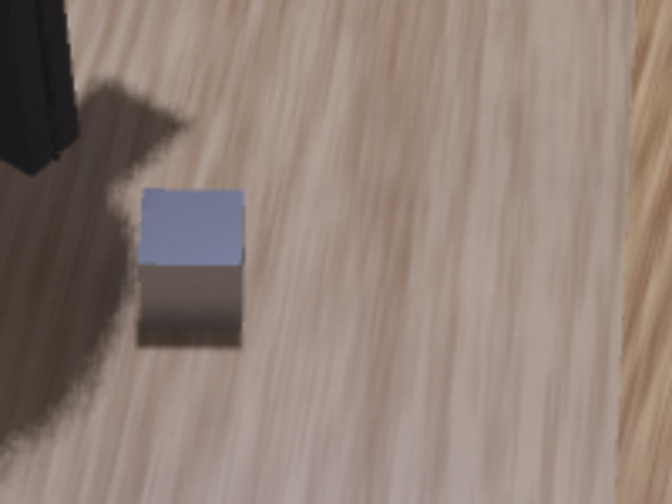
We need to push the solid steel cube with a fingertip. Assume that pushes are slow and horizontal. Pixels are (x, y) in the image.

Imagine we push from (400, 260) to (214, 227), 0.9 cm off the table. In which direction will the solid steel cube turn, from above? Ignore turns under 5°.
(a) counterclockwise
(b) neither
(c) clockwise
a
